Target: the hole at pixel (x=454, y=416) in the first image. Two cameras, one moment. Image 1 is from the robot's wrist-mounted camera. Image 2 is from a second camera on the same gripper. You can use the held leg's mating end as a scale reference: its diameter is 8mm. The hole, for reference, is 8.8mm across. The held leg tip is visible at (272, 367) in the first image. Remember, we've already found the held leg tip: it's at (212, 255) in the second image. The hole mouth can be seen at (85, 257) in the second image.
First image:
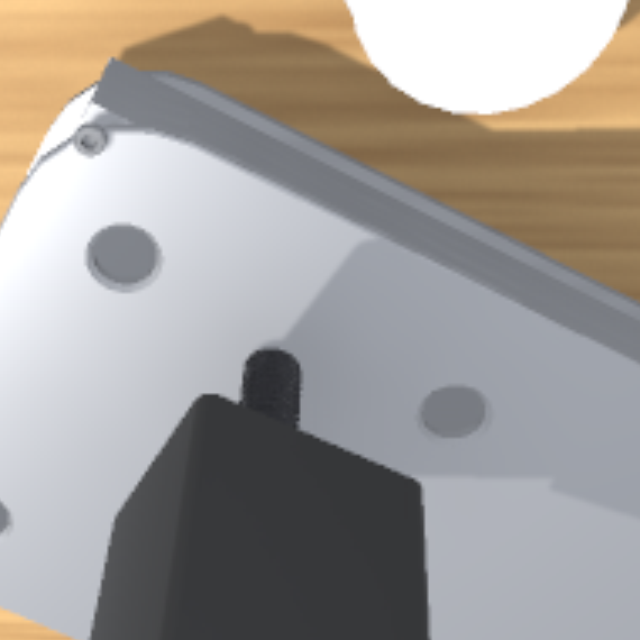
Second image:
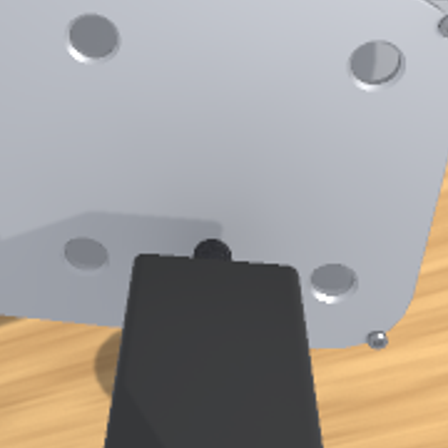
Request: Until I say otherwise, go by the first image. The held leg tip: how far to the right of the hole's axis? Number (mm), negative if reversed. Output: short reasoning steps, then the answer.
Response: Tip at (272, 367), hole at (454, 416)
Gap along the axis ≈ 0.9 mm
Pushed straight in, it lands at (272, 364)
Its miss has a component of 169.9 px to the left
Scale that way ≈ 7.27 px/mm
Offset = 169.9 / 7.27 = 23.4 mm
Answer: -23.4
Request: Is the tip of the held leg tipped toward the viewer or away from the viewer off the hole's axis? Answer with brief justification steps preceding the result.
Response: Tip at (272, 367)
30 mm back along its center line: (256, 560)
If it were straight, that would be at (279, 527)
The difference has a component of 33.8 px away from the viewer
At about 7.16 px/mm, that's 33.8 / 7.16 = 4.7 mm
Its tail end leans asin(4.7 / 30) = 9° that way, so its tip points toward the viewer
Answer: Toward
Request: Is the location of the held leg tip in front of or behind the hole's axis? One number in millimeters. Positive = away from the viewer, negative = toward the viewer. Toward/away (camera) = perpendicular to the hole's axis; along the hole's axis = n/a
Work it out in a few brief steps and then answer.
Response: The first image: tip at (272, 367), hole at (454, 416)
The second image: tip at (212, 255), hole at (85, 257)
Let g be the gap along the axis, d the offset away from the first image's camera, and s the offset to the right in the first image
s ≈ -23.4 mm
In the first image it looks -11.7 mm out along the axis: 0.62 g + 0.78 d + 0.1 s = -11.7
In the second image it looks -5.6 mm out along the axis: 0.71 g - 0.47 d + 0.52 s = -5.6
Solving: g = 0.9 mm, d = -12.7 mm
Answer: -12.7
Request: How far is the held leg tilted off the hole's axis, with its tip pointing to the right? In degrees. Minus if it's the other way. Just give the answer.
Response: 7
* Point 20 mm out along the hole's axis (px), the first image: (487, 520)
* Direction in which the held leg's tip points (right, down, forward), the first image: [0.15, -0.52, 0.84]
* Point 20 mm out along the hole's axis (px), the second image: (65, 340)
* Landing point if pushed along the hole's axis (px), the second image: (212, 252)
